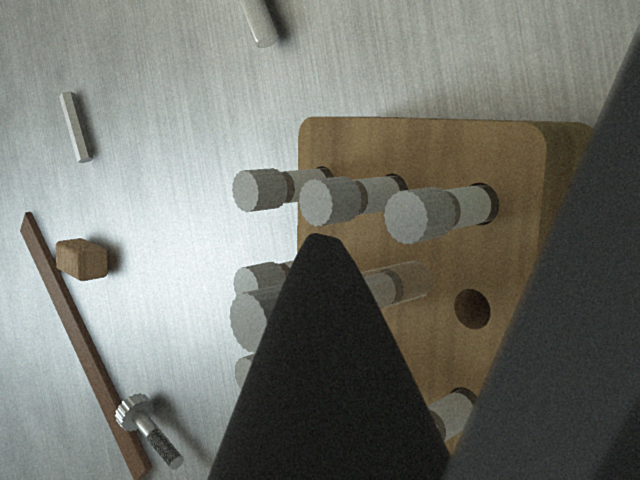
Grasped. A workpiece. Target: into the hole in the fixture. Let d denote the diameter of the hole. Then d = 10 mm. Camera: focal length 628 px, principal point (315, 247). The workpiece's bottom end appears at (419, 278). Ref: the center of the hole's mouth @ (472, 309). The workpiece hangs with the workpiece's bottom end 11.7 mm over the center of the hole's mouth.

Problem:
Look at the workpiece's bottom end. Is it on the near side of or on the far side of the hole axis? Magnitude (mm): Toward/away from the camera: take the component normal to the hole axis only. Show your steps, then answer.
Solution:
Tip at (419, 278), hole at (472, 309)
Gap along the axis ≈ 11.7 mm
Pushed straight in, it lands at (447, 269)
Its miss has a component of 9.1 px to the far side
Scale that way ≈ 3.44 px/mm
Offset = 9.1 / 3.44 = 2.6 mm
Answer: 2.6 mm to the far side

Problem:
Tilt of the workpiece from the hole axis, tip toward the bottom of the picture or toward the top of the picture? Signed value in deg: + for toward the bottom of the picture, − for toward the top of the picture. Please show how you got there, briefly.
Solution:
Tip at (419, 278)
50 mm back along its center line: (251, 321)
If it were straight, that would be at (253, 327)
The difference has a component of 6.1 px toward the top of the picture
At about 5.62 px/mm, that's 6.1 / 5.62 = 1.1 mm
Its rear end leans asin(1.1 / 50) = 1° that way, so its tip points toward the bottom of the picture
Answer: +1

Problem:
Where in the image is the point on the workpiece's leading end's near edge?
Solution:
(432, 273)

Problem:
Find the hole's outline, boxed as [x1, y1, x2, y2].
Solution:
[454, 288, 490, 329]

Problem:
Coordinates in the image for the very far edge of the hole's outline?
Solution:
(455, 314)

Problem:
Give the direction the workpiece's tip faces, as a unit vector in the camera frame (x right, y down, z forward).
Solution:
[0.71, -0.12, 0.69]

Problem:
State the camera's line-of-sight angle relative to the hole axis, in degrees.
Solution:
34

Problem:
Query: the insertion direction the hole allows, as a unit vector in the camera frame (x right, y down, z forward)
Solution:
[0.71, -0.14, 0.69]

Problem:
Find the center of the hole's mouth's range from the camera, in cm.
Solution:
15.6 cm
